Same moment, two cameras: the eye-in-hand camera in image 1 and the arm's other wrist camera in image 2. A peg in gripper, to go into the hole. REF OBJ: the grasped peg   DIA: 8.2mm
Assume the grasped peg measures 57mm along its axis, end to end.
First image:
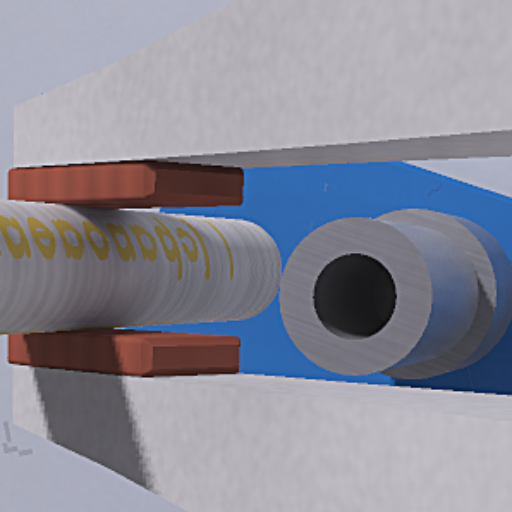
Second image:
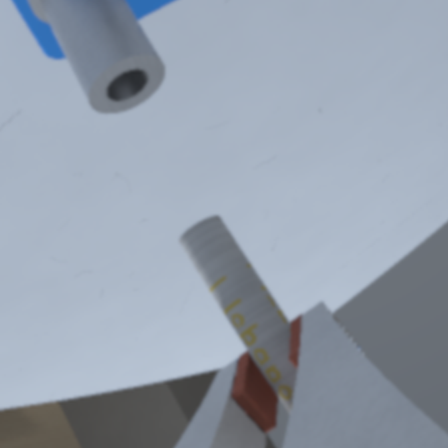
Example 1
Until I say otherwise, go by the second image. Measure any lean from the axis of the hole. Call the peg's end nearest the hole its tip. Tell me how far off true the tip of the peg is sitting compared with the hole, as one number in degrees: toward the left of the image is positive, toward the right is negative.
2°
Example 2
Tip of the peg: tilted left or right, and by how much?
Left by 2°
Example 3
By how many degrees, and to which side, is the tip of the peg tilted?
2° to the left
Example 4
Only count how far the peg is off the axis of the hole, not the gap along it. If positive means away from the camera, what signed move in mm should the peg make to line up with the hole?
-3 mm
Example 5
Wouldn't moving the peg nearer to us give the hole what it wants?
Yes
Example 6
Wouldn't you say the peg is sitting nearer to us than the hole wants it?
No
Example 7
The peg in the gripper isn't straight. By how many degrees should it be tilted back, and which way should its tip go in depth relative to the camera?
5°, tip away from the camera
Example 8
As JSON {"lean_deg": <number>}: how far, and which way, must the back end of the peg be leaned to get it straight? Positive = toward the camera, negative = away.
{"lean_deg": 5}
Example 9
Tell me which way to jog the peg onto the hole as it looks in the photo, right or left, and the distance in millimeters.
Right, 2 millimeters
